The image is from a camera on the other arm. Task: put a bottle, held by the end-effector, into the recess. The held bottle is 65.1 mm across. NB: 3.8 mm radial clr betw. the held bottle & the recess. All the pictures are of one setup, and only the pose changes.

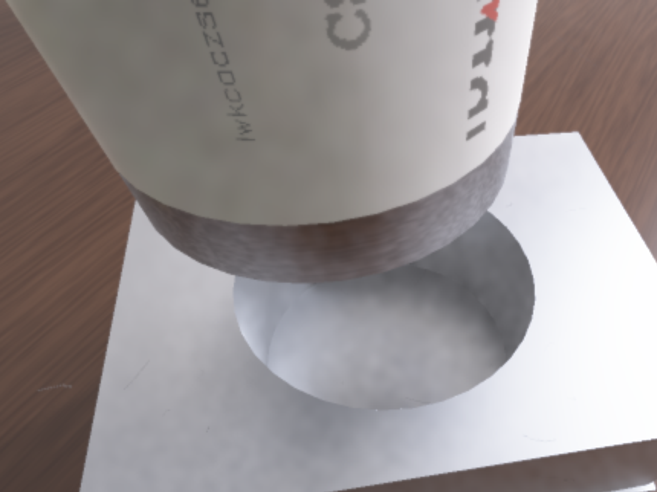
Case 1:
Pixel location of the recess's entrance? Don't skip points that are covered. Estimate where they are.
(387,275)

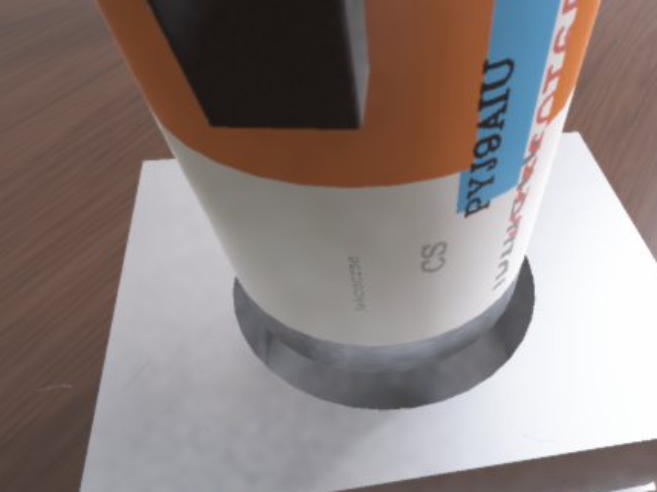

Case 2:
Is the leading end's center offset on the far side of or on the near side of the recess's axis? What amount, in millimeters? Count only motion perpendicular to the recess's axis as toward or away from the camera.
3.5 mm to the far side

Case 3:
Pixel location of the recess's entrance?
(387,275)

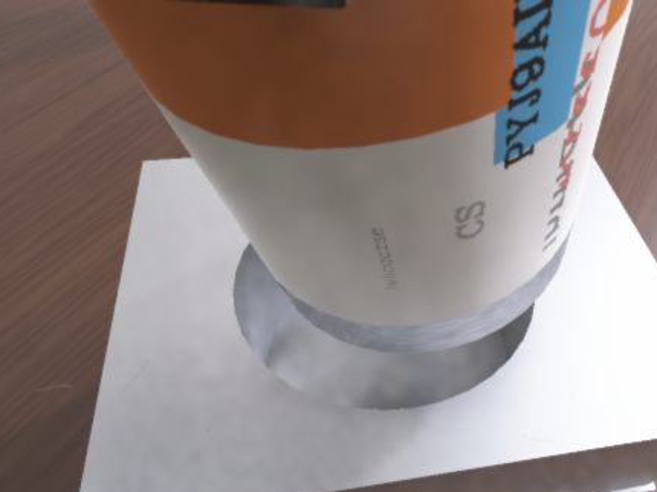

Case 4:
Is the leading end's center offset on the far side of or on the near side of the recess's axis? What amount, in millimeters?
2.8 mm to the far side

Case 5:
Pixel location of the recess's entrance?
(387,275)

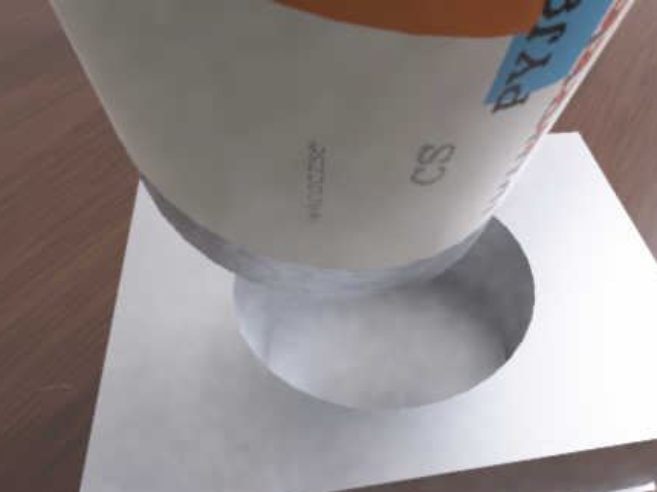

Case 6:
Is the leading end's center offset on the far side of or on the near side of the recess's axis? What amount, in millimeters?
4.0 mm to the far side

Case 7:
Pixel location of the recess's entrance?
(387,275)

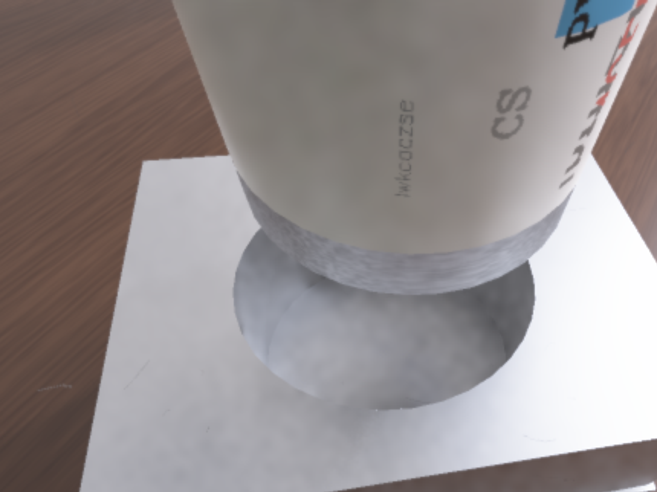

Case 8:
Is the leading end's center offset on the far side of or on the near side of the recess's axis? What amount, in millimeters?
6.5 mm to the far side

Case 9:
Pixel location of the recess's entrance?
(387,275)

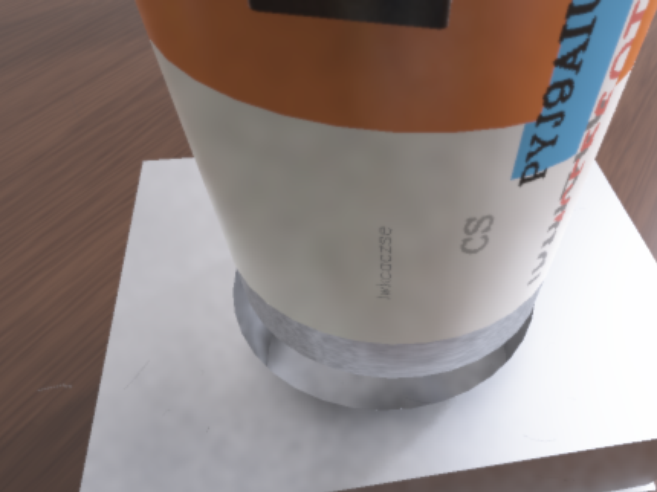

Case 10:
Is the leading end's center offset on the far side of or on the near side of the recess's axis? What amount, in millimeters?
3.1 mm to the near side

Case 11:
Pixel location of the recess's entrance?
(387,275)

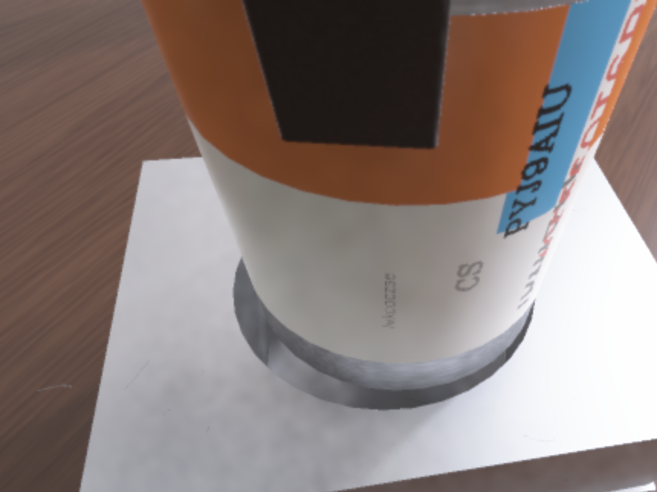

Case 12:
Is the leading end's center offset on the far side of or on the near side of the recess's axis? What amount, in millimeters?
0.4 mm to the near side

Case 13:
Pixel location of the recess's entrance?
(387,275)

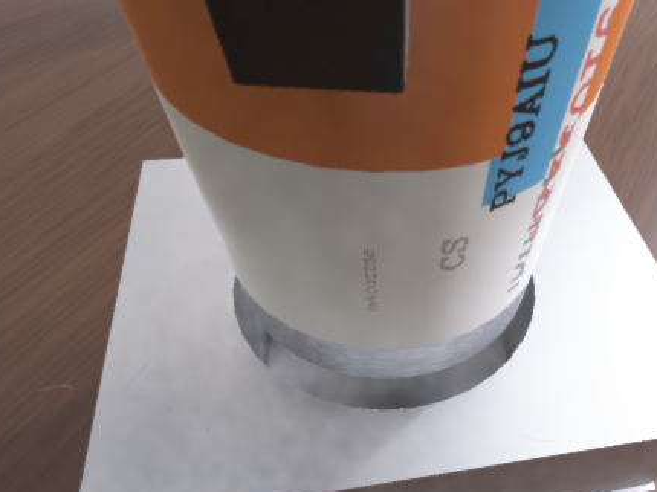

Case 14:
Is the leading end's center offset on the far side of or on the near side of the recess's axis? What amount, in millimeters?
0.0 mm

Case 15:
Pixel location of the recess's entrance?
(387,275)
